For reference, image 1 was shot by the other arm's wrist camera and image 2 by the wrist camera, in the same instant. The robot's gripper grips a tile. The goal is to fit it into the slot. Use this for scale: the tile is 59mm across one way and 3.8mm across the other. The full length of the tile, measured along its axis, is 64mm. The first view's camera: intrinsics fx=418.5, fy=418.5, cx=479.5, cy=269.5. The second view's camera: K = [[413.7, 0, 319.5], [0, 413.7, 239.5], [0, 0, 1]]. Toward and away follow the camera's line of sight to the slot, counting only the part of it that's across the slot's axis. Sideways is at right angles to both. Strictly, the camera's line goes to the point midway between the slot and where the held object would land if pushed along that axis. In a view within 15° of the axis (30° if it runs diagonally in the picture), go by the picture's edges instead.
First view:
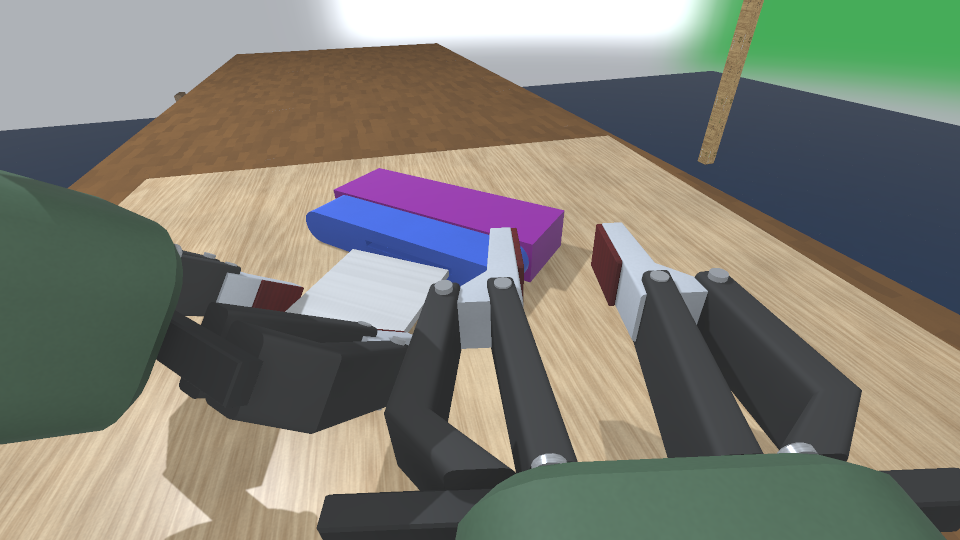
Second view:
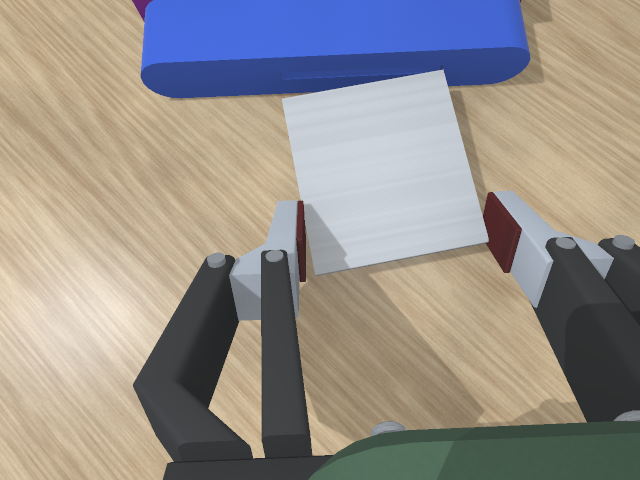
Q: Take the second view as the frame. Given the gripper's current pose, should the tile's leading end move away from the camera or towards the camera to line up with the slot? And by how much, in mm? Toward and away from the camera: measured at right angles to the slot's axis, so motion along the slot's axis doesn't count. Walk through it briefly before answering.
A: The second view: leading end at (362, 86), slot at (361, 72)
The first view: leading end at (399, 261), slot at (406, 256)
Let g be the gap along the axis, d the offset away from the second view's camera, and s the offset to the right in the second view
s ≈ 0.0 mm
In the second view it looks 4.7 mm out along the axis: 0.81 g + 0.58 d = 4.7
In the first view it looks -0.1 mm across the axis (down is positive): 0.82 d + 0.57 s = -0.1
Solving: g = 5.9 mm, d = -0.1 mm
Answer: Away, 0.1 mm

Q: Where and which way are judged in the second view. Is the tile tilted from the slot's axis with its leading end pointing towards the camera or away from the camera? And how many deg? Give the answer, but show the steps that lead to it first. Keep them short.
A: Leading end at (362, 86)
50 mm back along its center line: (392, 219)
If it were straight, that would be at (372, 218)
The difference has a component of 3.7 px away from the camera
At about 0.84 px/mm, that's 3.7 / 0.84 = 4.4 mm
Its back end leans asin(4.4 / 50) = 5° that way, so its leading end points towards the camera
Answer: Towards, 5 degrees

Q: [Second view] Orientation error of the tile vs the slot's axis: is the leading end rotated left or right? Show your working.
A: Leading end at (362, 86)
50 mm back along its center line: (392, 219)
If it were straight, that would be at (372, 218)
The difference has a component of 20.5 px right
At about 3.01 px/mm, that's 20.5 / 3.01 = 6.8 mm
Its back end leans asin(6.8 / 50) = 8° that way, so its leading end points left
Answer: Left
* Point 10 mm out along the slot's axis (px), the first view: (394, 265)
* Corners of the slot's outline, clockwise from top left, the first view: (365, 240), (451, 268), (451, 275), (366, 246)
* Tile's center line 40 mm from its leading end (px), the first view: (355, 310)
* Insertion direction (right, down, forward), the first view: [0.51, -0.50, 0.70]
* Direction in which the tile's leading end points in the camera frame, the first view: [0.38, -0.59, 0.72]
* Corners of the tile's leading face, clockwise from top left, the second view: (281, 98), (443, 69), (440, 75), (282, 103)
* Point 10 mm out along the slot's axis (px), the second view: (363, 96)
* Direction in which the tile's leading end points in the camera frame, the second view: [-0.19, -0.97, 0.17]
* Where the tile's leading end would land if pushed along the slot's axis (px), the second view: (361, 72)
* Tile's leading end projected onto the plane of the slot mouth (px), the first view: (406, 256)
